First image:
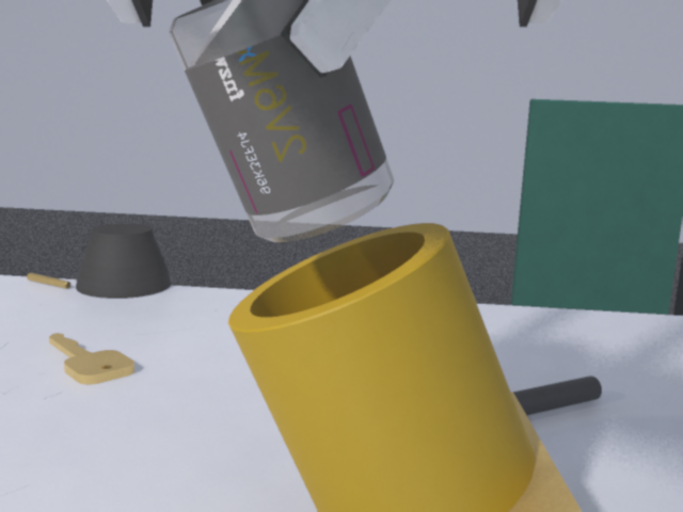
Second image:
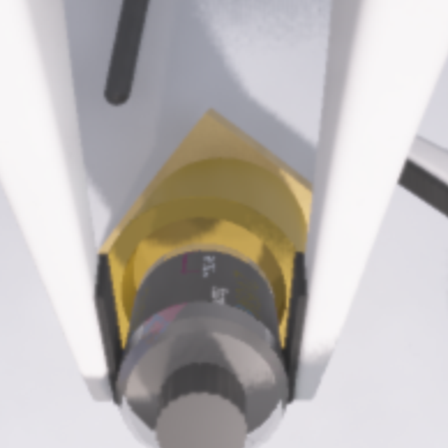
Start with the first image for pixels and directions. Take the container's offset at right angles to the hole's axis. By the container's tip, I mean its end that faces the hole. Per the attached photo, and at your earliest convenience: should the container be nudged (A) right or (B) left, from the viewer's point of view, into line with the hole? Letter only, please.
B
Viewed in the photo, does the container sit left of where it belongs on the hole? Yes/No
No
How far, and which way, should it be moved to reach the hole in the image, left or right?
3.3 mm left
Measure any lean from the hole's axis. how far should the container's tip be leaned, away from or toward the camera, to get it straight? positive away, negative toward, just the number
-6°
